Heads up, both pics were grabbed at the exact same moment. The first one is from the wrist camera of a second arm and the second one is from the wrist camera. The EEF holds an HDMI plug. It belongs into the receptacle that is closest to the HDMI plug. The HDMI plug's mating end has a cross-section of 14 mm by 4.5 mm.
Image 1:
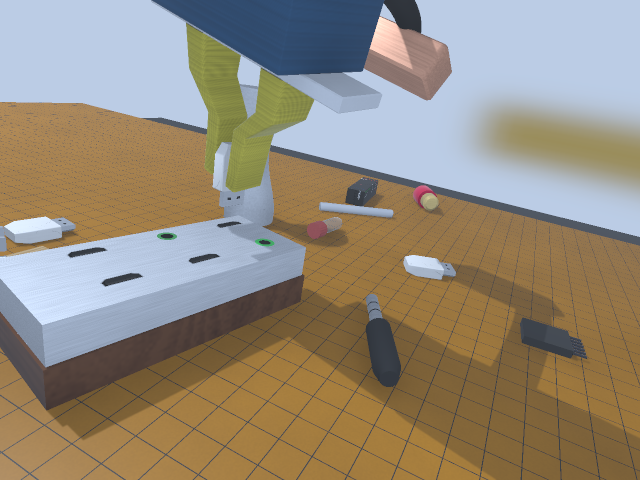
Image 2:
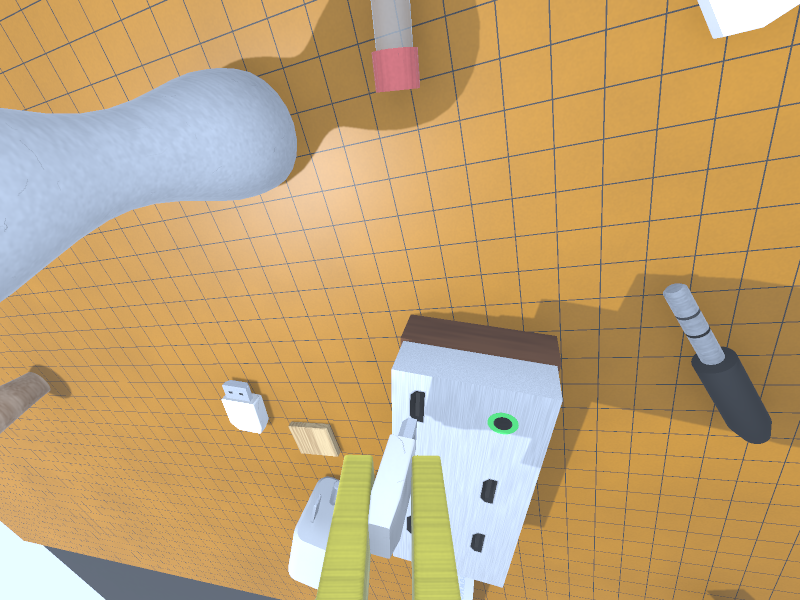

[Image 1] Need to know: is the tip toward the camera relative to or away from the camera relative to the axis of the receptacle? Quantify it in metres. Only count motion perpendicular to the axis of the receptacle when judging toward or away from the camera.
0.0000 m
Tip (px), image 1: (230, 204)
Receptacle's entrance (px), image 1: (228, 224)
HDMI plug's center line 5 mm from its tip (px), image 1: (231, 195)
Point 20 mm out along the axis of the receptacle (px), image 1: (231, 188)
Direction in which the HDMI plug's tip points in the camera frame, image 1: [-0.16, 0.92, 0.36]
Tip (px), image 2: (409, 432)
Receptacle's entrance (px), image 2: (417, 406)
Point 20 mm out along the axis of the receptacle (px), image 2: (402, 457)
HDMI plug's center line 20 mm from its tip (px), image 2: (392, 492)
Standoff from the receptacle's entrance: 0.0111 m
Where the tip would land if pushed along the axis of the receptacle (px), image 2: (417, 406)
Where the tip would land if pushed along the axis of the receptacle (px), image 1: (228, 224)
